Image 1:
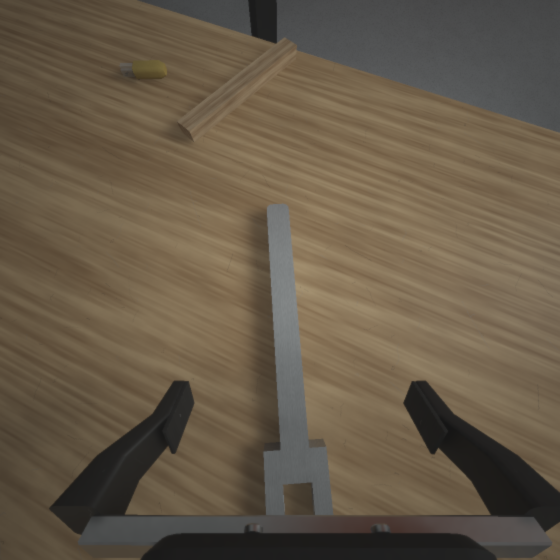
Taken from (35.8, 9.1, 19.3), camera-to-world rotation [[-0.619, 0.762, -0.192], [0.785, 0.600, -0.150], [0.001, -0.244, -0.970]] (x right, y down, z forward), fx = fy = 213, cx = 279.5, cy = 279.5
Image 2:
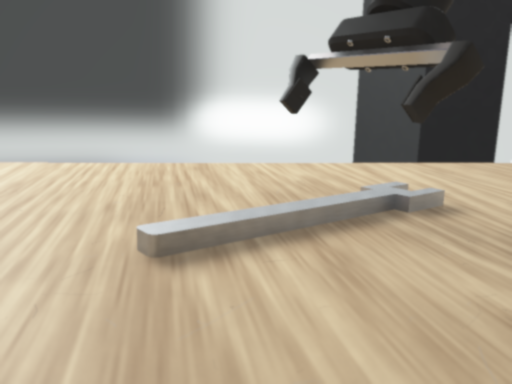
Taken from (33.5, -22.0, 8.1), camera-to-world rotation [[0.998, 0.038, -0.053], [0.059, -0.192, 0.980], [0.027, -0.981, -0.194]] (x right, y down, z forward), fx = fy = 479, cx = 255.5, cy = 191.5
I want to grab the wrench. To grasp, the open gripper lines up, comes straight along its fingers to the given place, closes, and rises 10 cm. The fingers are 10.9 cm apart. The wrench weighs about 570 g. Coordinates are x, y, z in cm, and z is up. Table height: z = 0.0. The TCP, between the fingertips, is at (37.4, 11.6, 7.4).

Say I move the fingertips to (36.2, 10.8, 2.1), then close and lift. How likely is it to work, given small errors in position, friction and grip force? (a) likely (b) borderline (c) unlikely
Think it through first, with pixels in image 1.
Open fingertips: (222, 352) and (364, 352)
Their height above the table: 2.1 cm
Way in: clear.
Between the pads: nothing. They close 0.4 cm short of it.
Answer: c
